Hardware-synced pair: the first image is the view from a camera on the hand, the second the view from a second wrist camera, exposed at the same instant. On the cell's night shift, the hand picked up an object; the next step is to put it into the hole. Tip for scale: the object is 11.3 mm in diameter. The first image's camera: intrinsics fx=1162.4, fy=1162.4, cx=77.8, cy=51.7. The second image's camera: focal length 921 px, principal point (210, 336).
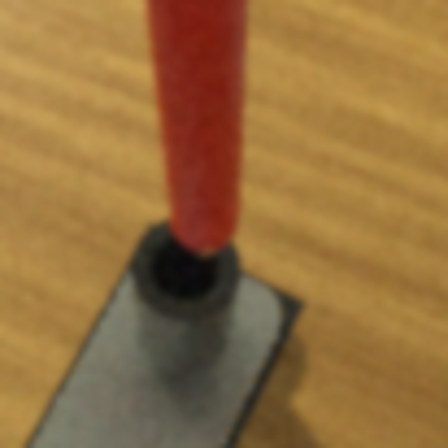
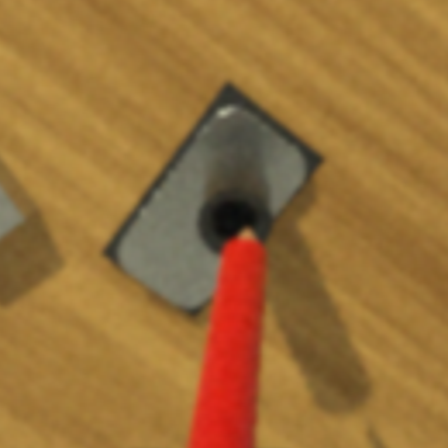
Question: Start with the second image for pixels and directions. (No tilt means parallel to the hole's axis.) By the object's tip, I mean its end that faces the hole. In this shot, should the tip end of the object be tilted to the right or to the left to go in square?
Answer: It should be tilted to the left.

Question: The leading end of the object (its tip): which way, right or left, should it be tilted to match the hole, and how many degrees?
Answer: Left, 2°

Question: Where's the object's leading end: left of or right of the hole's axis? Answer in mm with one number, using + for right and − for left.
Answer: 3.6

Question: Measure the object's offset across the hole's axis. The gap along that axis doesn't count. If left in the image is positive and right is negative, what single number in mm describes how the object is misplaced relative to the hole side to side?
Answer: -3.6 mm

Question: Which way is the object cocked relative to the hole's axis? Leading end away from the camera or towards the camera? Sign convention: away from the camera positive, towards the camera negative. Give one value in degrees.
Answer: 0
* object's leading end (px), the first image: (206, 254)
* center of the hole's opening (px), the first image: (186, 267)
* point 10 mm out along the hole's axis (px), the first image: (187, 250)
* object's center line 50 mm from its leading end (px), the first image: (202, 144)
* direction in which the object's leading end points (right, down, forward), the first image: [0.11, 0.46, 0.88]
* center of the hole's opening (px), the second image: (234, 224)
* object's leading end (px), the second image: (248, 230)
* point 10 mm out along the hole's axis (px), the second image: (234, 238)

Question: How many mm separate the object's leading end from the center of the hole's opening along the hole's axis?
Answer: Hard to tell at this size: roughly 0 to 9 mm. A closer look would help.
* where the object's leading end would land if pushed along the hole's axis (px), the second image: (248, 223)
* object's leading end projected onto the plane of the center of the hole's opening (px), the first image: (205, 263)
